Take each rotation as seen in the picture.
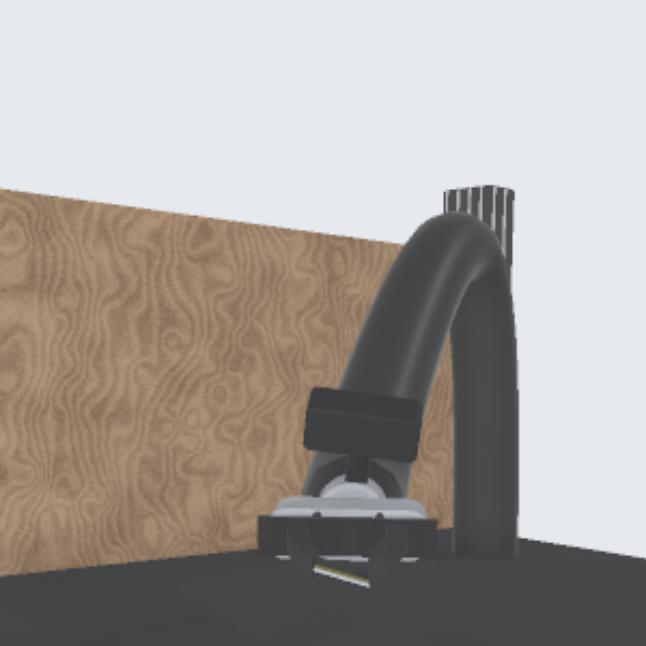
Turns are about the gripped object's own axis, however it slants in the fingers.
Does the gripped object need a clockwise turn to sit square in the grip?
No

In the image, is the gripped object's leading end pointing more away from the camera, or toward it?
Toward
